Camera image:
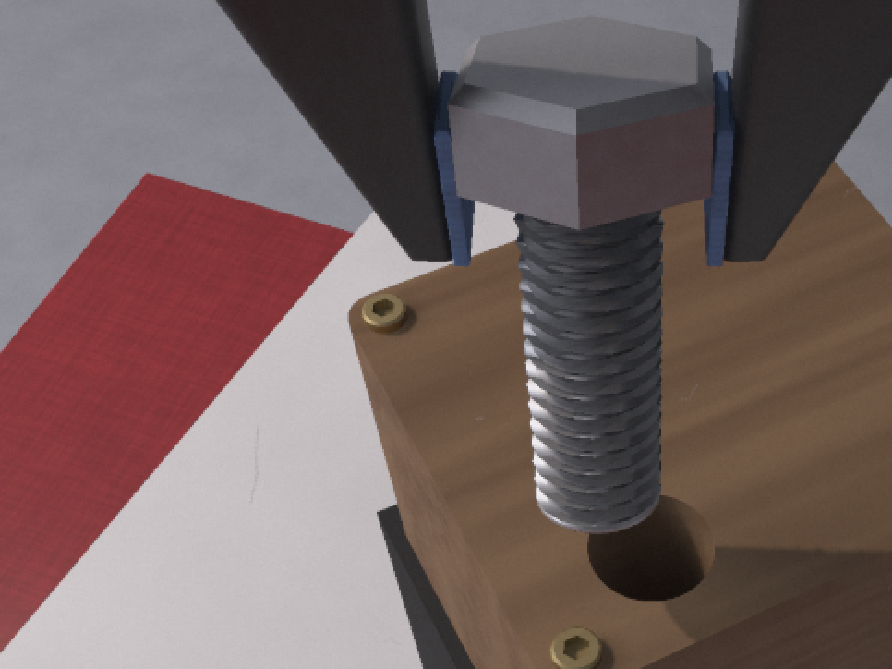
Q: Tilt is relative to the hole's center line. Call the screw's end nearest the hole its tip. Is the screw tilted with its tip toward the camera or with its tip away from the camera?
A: It's tilted 18° with its tip toward the camera.

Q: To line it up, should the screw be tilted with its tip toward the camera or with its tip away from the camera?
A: Tilt it 18° with its tip away from the camera.

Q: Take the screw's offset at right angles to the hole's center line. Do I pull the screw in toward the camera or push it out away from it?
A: Push it out away from the camera, 2.6 mm.

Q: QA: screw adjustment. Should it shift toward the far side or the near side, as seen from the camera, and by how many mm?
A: Far side, 2.6 mm

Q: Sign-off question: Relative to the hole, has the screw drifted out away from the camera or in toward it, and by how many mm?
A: In toward the camera, 2.6 mm

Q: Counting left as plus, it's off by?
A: 6.9 mm

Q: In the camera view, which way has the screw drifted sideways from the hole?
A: To the left
